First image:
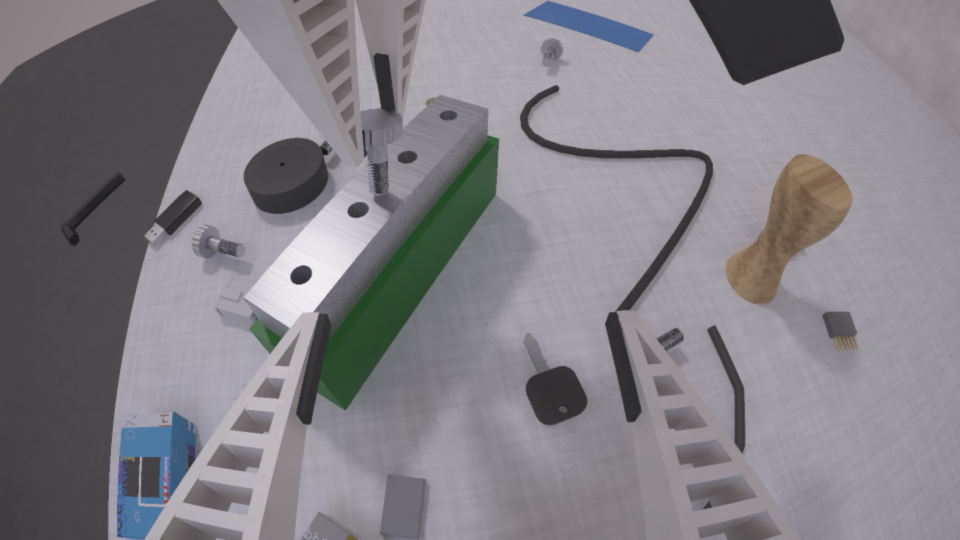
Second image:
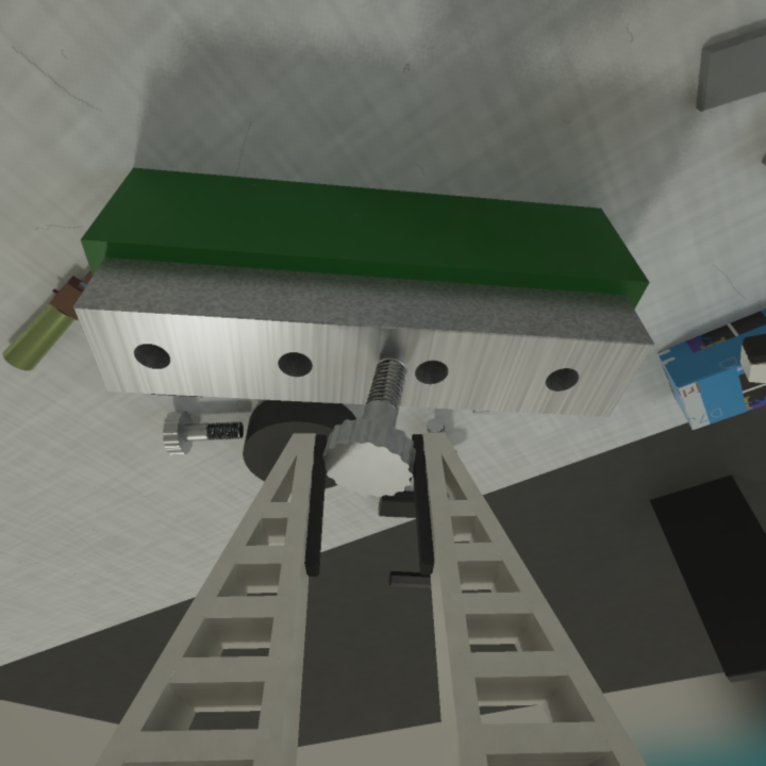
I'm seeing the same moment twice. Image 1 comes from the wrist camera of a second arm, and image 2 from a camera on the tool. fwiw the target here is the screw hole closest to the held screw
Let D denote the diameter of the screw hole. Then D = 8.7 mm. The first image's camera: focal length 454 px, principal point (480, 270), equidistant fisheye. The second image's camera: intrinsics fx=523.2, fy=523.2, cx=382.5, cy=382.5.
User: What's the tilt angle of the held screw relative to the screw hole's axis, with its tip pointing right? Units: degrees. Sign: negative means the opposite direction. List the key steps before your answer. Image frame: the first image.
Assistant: Tip at (379, 190)
30 mm back along its center line: (376, 121)
If it were straight, that would be at (367, 129)
The difference has a component of 11.2 px right
At about 2.83 px/mm, that's 11.2 / 2.83 = 4.0 mm
Its rear end leans asin(4.0 / 30) = 8° that way, so its tip points left
Answer: -8
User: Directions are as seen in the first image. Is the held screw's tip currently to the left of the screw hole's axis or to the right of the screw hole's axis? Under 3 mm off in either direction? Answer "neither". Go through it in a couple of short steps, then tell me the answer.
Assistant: Tip at (379, 190), screw hole at (358, 209)
Gap along the axis ≈ 2.5 mm
Pushed straight in, it lands at (380, 194)
Its miss has a component of 24.9 px right
Scale that way ≈ 2.53 px/mm
Offset = 24.9 / 2.53 = 9.8 mm
Answer: right
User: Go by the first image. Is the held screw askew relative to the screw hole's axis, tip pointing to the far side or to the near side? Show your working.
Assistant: If it were straight, the held screw would be seen about 47° from end-on
It's seen about 56° from end-on
Its rear end leans 56 - 47 = 9° to the far side, so its tip points to the near side
Answer: near side
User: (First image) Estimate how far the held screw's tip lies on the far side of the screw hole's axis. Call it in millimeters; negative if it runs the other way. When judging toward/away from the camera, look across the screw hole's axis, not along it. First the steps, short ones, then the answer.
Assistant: The first image: tip at (379, 190), screw hole at (358, 209)
The second image: tip at (392, 368), screw hole at (431, 372)
Let g be the gap along the axis, d the offset away from the first image's camera, and s the offset to the right in the first image
s ≈ 9.8 mm
In the first image it looks 5.2 mm out along the axis: 0.71 g + 0.71 d - 0.03 s = 5.2
In the second image it looks -9.6 mm across the axis (right is positive): -0.85 d - 0.53 s = -9.6
Solving: g = 2.6 mm, d = 5.2 mm
Answer: +5.2
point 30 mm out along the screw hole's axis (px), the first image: (342, 150)
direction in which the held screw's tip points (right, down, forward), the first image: [-0.09, 0.72, 0.69]
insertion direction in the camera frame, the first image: [-0.02, 0.58, 0.82]
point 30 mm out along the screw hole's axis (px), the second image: (443, 469)
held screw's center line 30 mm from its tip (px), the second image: (367, 466)
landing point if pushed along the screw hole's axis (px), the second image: (391, 361)
